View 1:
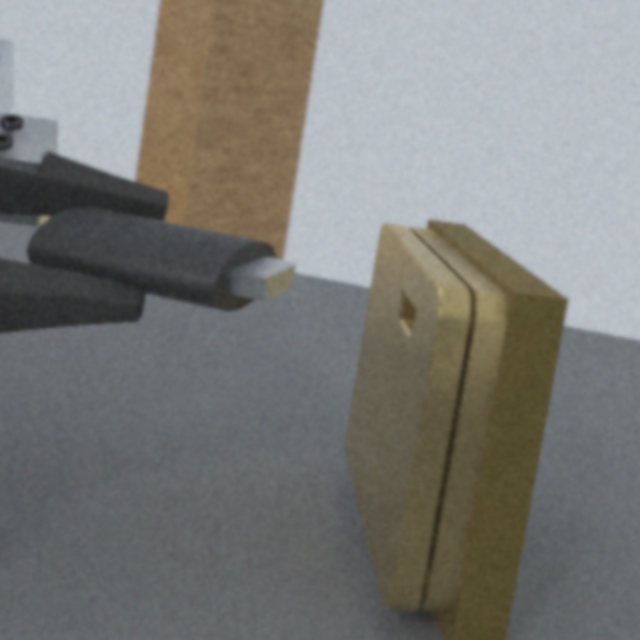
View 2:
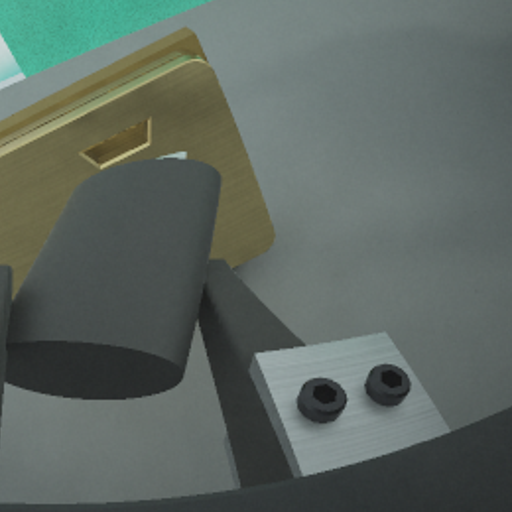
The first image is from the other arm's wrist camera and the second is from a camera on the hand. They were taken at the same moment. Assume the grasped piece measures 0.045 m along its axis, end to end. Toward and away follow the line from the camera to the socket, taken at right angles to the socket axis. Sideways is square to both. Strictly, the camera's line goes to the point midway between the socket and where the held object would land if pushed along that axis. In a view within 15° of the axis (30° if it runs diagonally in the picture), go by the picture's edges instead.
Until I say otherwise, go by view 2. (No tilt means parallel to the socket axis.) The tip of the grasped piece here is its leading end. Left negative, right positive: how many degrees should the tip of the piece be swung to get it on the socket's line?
-23°

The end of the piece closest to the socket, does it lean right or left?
It leans right.

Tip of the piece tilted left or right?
Right

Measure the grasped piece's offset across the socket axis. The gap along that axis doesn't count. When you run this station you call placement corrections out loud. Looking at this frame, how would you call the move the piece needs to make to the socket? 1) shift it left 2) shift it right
1

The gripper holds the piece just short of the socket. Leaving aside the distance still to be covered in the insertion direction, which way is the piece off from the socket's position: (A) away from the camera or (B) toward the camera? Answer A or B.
B

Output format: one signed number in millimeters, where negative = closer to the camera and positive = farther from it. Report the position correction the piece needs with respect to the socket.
5

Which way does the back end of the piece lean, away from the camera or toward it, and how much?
Away from the camera, 3 degrees.

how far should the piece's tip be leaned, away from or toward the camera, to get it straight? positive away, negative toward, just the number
+3°

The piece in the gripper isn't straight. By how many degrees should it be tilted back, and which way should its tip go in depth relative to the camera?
3°, tip away from the camera
